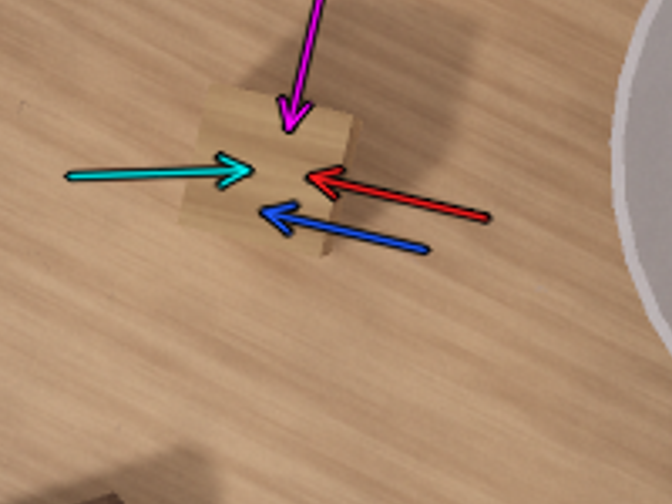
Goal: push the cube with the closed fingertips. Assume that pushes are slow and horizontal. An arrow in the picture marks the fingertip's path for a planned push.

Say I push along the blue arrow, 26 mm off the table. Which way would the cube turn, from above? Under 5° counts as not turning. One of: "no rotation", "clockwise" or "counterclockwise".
clockwise
